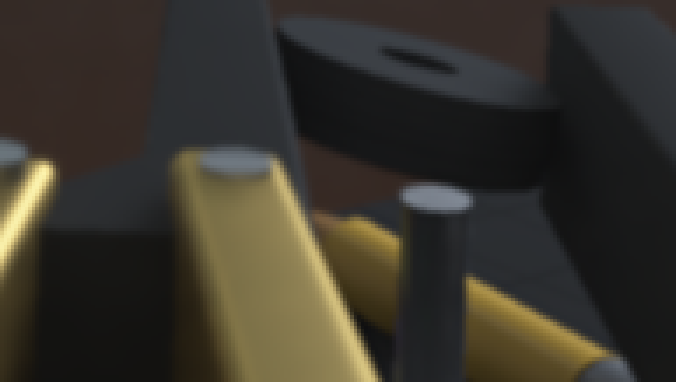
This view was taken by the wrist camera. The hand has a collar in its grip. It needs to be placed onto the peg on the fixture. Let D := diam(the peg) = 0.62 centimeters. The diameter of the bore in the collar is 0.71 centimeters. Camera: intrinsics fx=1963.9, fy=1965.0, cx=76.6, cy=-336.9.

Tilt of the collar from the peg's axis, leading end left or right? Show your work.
Leading end at (398, 141)
10 mm back along its center line: (426, 29)
If it were straight, that would be at (403, 28)
The difference has a component of 22.8 px right
At about 11.84 px/mm, that's 22.8 / 11.84 = 1.9 mm
Its back end leans asin(1.9 / 10) = 11° that way, so its leading end points left
Answer: left
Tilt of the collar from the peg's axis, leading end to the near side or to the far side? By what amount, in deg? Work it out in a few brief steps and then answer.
If it were straight, the collar would be seen about 72° from end-on
It's seen about 78° from end-on
Its back end leans 78 - 72 = 6° to the far side, so its leading end points to the near side
Answer: 6° to the near side
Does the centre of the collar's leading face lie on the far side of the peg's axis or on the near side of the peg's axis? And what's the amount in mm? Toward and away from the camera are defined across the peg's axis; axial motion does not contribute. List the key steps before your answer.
Leading end at (398, 141), peg at (436, 198)
Gap along the axis ≈ 7.3 mm
Pushed straight on, it lands at (395, 223)
Its miss has a component of 28.9 px to the near side
Scale that way ≈ 4.08 px/mm
Offset = 28.9 / 4.08 = 7.1 mm
Answer: 7.1 mm to the near side
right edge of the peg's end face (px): (471, 201)
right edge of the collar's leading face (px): (543, 182)
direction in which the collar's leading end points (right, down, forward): [-0.23, 0.97, 0.01]
